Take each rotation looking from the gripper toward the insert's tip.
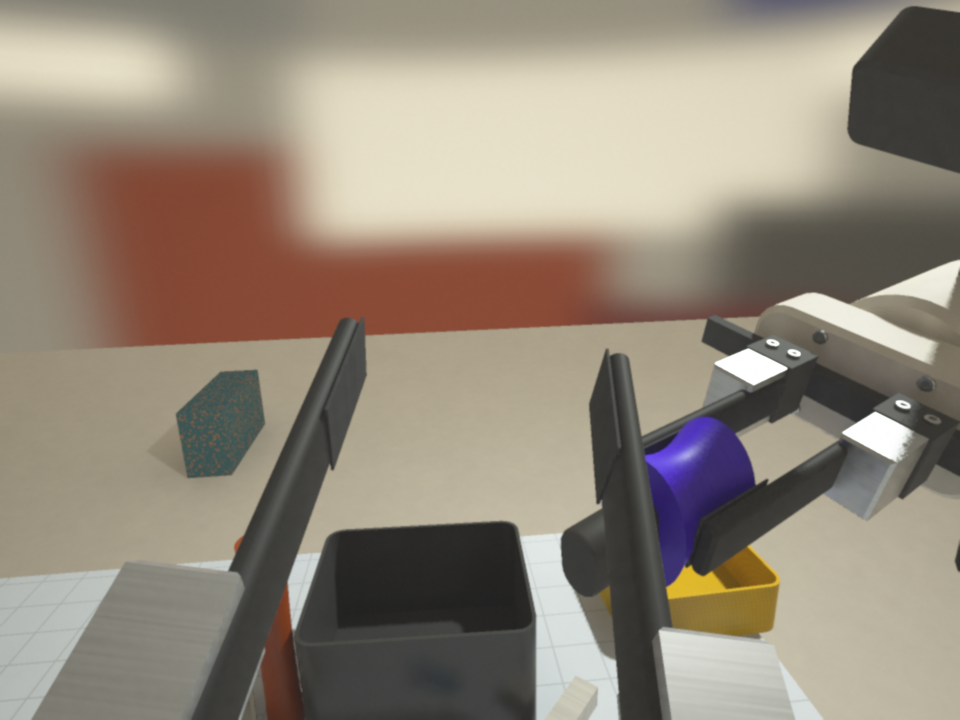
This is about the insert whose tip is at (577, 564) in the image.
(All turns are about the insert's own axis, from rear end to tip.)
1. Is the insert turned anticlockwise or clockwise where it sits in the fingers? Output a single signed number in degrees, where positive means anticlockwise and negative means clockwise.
-15
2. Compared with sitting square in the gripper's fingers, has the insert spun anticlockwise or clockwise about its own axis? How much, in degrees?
15 degrees clockwise
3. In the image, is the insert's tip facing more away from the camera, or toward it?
Toward
